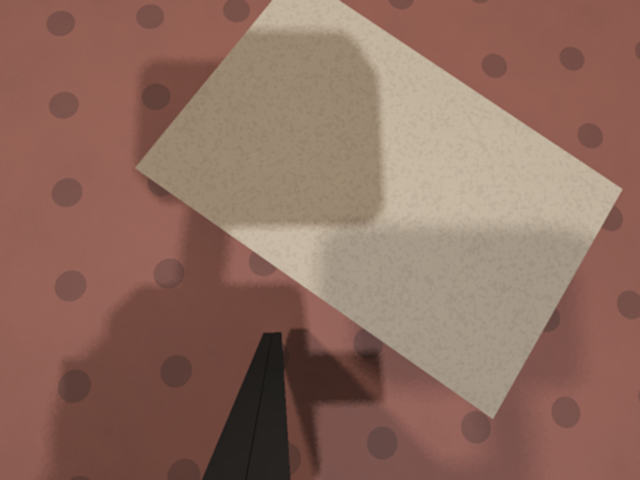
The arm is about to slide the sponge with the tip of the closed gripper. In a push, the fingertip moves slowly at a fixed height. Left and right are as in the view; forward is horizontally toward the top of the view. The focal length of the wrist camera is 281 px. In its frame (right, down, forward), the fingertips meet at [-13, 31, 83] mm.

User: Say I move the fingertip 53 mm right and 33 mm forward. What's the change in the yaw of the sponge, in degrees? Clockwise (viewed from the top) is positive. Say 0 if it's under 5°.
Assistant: -34

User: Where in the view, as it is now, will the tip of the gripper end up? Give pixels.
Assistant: [444, 235]

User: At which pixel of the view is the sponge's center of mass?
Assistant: [373, 194]

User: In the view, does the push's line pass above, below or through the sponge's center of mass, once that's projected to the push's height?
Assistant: Below it

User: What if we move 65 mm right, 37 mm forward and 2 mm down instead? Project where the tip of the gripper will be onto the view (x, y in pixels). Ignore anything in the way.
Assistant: [477, 223]
